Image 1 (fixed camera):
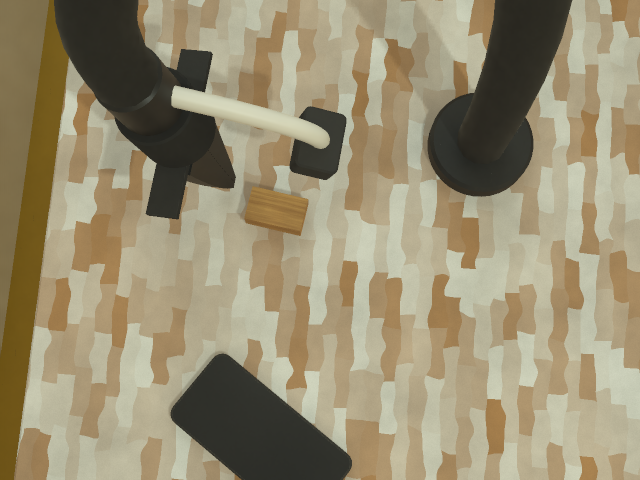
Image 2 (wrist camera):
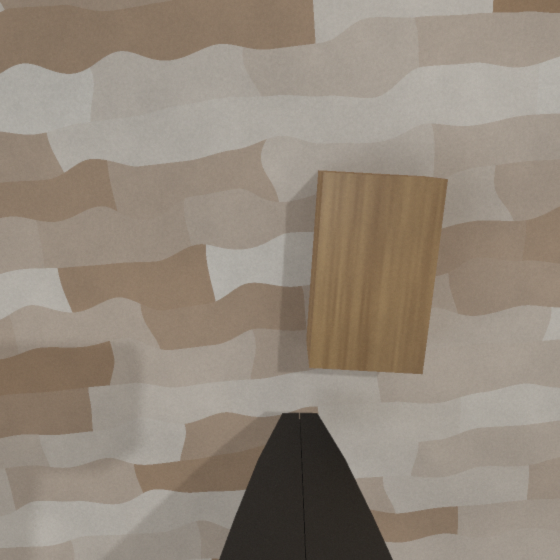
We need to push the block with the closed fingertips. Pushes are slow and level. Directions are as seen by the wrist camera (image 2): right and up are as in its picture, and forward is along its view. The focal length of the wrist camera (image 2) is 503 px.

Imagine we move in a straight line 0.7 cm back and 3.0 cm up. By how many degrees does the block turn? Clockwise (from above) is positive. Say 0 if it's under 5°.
15
